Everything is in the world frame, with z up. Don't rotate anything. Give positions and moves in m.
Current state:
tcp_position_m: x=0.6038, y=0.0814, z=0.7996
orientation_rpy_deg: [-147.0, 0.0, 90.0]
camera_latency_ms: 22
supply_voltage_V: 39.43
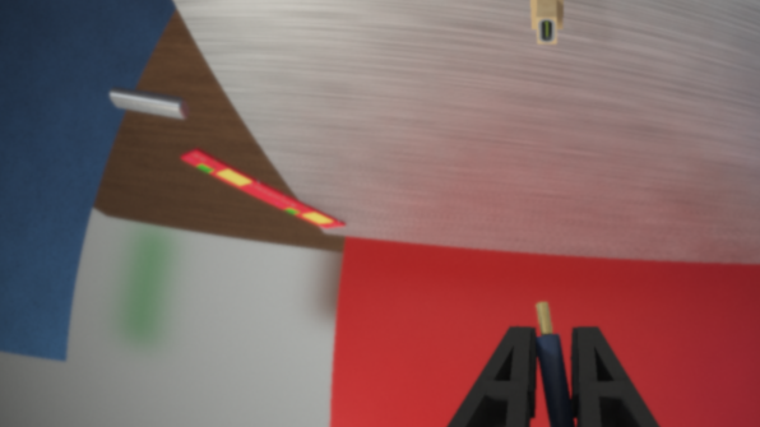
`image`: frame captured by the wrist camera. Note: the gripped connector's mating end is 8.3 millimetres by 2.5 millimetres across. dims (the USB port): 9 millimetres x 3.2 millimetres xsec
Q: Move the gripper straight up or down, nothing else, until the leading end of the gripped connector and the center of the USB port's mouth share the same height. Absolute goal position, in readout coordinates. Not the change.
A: x=0.6038, y=0.0814, z=0.7226
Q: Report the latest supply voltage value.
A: 39.43 V
